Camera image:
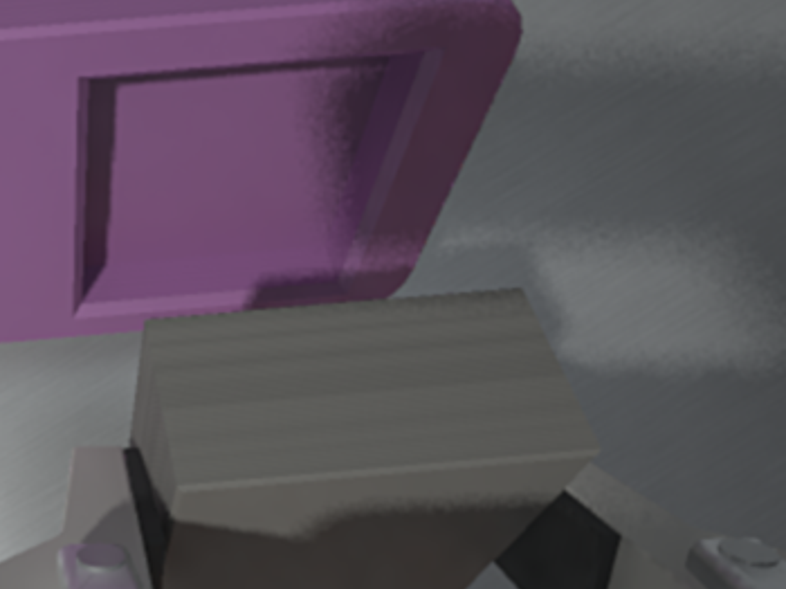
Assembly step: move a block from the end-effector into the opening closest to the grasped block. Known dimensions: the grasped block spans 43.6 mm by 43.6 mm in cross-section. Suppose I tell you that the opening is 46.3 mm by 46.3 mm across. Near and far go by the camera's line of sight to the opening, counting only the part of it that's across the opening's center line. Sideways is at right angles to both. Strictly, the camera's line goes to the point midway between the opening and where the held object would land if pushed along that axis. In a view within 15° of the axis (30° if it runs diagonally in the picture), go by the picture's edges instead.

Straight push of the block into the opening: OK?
Yes. It's lined up and straight, so push it straight in.
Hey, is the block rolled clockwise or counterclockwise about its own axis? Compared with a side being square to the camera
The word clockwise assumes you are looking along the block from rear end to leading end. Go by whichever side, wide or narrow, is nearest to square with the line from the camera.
Clockwise
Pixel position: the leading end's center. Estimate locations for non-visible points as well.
(291, 406)
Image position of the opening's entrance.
(232, 202)
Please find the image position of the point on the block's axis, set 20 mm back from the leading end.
(330, 541)
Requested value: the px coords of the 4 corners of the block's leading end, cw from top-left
(147, 318), (514, 288), (397, 471), (124, 495)
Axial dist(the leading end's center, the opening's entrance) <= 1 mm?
No
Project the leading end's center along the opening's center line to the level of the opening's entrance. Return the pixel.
(232, 205)
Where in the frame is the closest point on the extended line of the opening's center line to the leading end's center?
(292, 403)
